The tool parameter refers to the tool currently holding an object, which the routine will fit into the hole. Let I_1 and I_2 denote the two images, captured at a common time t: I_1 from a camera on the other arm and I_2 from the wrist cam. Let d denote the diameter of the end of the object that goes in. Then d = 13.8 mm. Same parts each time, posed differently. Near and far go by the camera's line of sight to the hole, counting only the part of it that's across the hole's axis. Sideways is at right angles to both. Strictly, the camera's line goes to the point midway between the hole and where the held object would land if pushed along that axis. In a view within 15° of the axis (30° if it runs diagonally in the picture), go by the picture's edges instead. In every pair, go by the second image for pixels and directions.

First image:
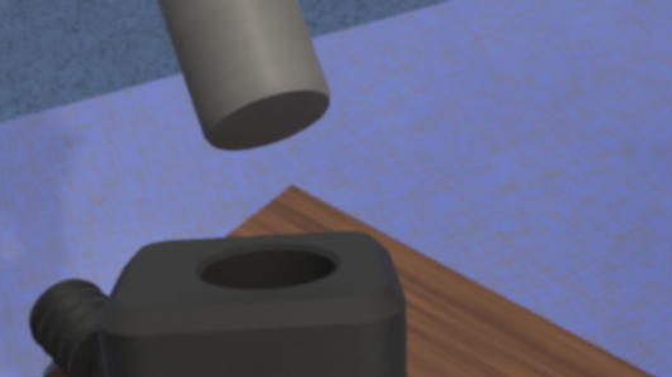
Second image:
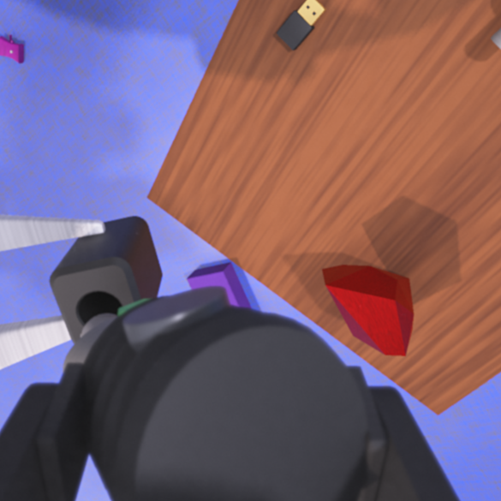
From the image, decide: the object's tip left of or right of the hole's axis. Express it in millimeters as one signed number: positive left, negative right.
-4.1
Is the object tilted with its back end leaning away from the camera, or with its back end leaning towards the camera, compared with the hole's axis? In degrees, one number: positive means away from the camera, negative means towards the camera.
-31.1
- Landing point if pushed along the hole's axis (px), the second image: [114, 312]
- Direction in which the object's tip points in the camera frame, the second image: [-0.43, 0.05, 0.90]

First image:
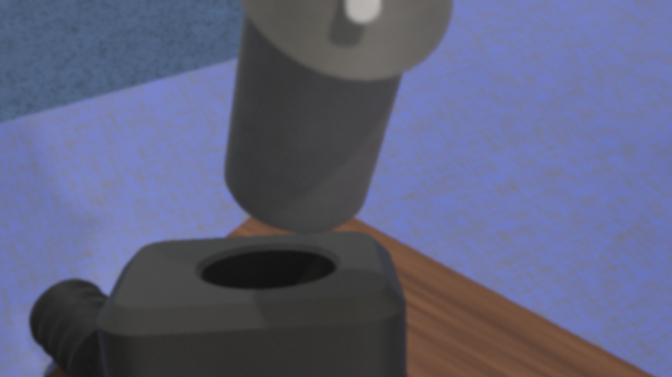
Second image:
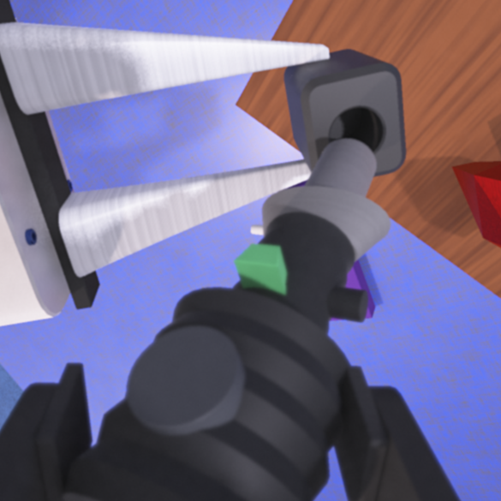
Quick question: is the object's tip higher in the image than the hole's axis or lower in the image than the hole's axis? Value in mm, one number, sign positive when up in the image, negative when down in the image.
-4.3
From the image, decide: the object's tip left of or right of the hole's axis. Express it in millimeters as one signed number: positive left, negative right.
4.0
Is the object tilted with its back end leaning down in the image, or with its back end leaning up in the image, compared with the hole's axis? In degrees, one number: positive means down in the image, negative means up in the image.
17.6
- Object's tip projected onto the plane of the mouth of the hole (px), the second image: [340, 150]
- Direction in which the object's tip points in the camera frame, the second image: [0.42, -0.64, 0.65]

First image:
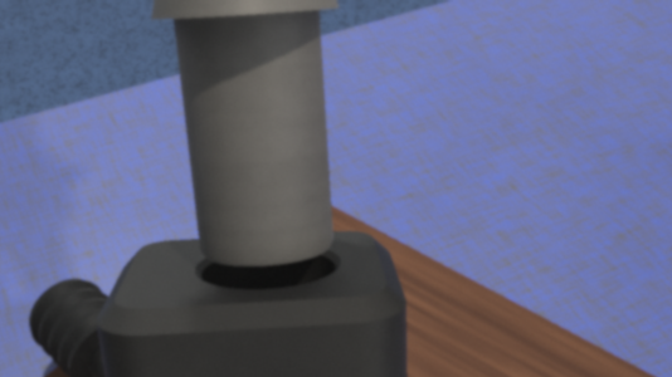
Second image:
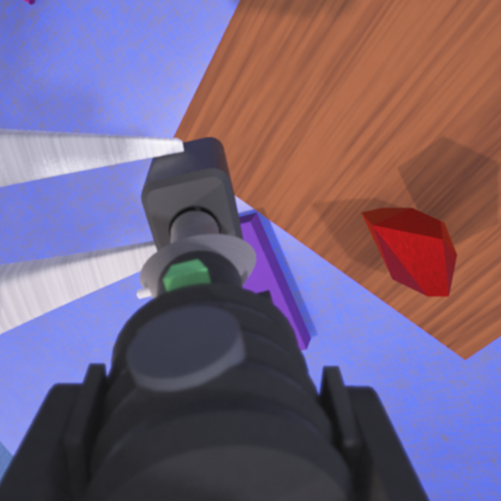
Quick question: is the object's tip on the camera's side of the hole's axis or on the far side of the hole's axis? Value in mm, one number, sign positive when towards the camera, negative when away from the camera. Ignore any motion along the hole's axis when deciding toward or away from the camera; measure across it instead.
-0.1
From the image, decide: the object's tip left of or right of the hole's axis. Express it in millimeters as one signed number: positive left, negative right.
0.1
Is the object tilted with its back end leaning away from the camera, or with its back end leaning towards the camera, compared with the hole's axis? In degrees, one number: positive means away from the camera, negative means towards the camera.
-1.5
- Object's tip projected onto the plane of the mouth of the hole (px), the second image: [194, 230]
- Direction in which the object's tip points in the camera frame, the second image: [-0.10, -0.38, 0.92]

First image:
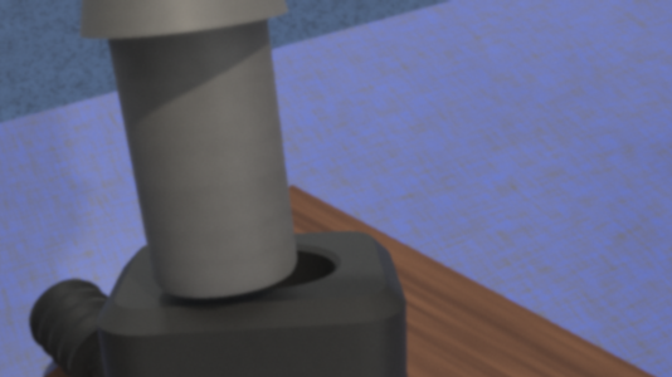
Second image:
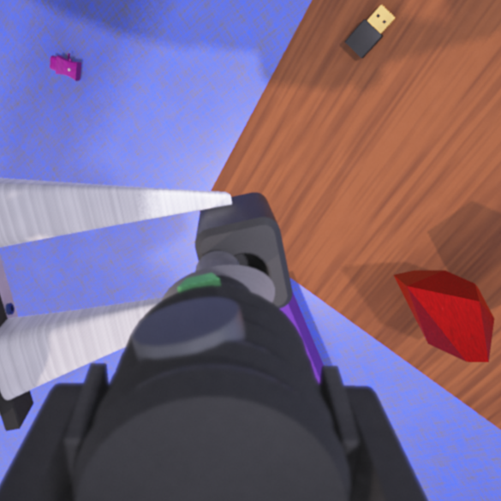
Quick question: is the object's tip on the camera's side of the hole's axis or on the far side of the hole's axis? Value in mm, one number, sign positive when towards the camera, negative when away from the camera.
2.5
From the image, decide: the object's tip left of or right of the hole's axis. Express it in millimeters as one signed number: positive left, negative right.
8.1
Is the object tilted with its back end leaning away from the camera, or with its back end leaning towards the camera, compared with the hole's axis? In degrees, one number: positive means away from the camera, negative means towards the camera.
-3.3
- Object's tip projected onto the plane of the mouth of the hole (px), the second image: [218, 270]
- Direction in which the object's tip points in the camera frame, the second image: [-0.01, -0.21, 0.98]
